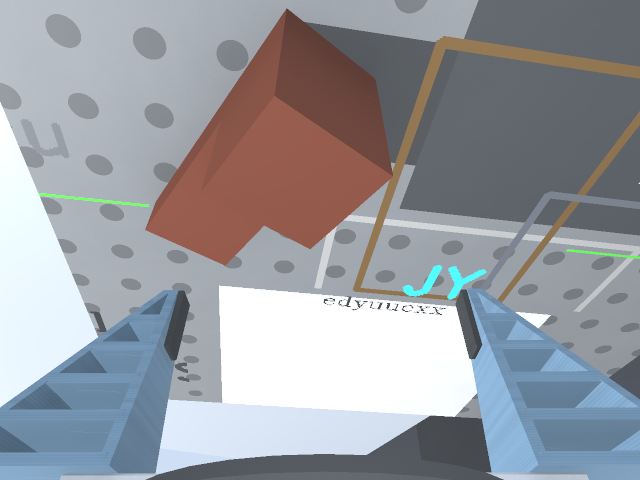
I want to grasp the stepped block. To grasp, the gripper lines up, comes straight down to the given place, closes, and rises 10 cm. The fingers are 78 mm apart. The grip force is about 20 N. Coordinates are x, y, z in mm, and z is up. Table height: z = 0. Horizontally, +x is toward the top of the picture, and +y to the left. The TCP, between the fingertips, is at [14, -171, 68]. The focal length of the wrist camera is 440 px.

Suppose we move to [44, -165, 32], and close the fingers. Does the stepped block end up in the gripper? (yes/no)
yes
